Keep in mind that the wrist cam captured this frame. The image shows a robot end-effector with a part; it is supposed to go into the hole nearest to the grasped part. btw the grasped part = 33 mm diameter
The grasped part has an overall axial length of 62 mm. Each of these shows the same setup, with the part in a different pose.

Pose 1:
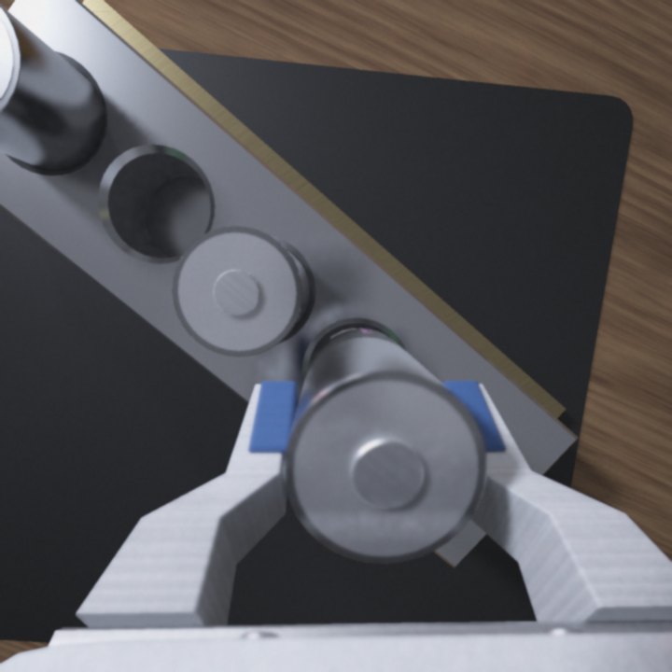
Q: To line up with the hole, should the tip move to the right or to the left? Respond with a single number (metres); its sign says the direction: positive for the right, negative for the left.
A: 0.0000

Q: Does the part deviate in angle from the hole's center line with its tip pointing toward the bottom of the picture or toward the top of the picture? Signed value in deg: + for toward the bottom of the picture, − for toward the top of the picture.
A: 0

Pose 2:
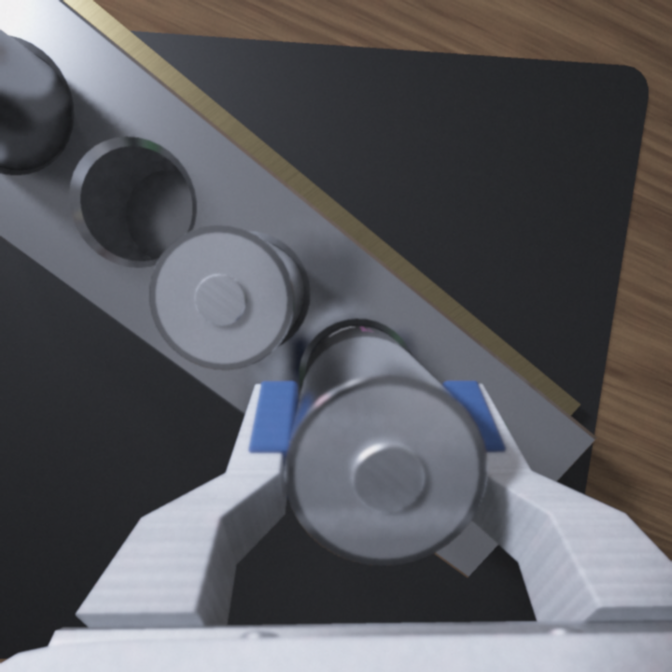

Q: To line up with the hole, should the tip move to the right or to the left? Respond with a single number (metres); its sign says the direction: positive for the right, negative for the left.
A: -0.0001

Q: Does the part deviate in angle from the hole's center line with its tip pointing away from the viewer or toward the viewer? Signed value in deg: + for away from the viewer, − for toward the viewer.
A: 0

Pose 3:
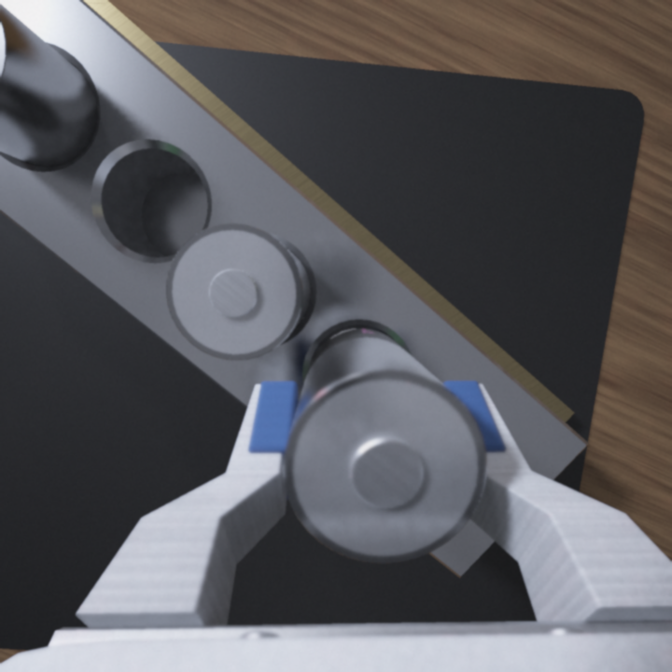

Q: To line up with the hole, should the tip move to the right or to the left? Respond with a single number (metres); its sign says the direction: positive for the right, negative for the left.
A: +0.0003

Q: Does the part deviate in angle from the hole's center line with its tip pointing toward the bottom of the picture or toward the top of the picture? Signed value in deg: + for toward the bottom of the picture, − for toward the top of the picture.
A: 0

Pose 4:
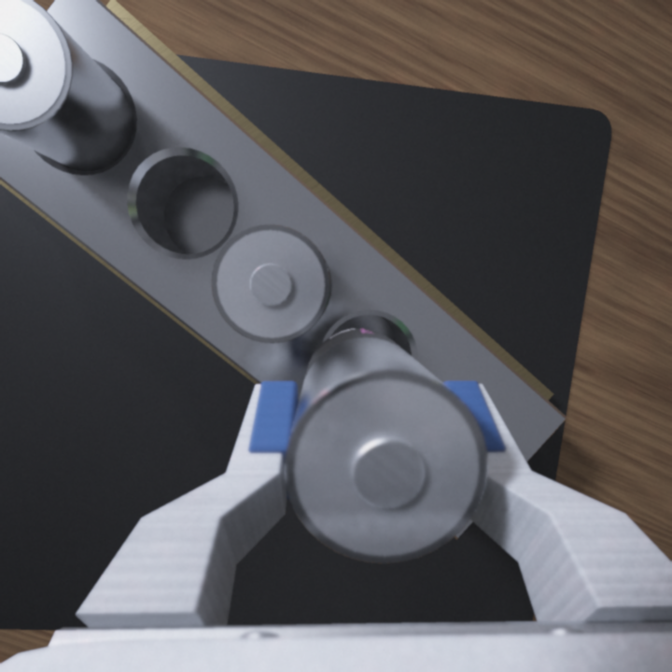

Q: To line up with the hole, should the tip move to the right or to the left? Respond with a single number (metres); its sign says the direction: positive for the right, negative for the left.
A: +0.0069

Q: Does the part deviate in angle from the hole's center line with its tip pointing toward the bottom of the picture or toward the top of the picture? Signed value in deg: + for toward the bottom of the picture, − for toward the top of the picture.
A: 0

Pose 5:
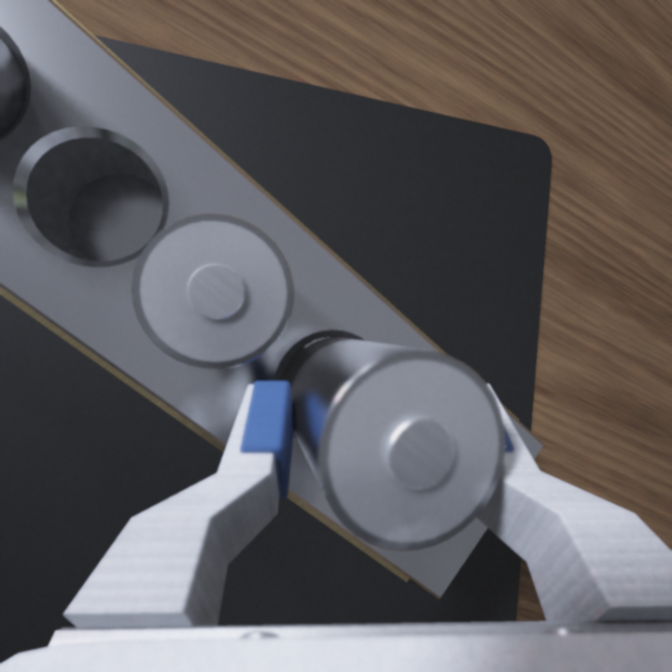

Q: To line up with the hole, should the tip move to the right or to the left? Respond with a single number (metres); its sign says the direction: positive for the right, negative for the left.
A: 0.0000

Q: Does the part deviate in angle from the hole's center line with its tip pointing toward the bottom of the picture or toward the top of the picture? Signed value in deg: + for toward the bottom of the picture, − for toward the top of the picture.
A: 0
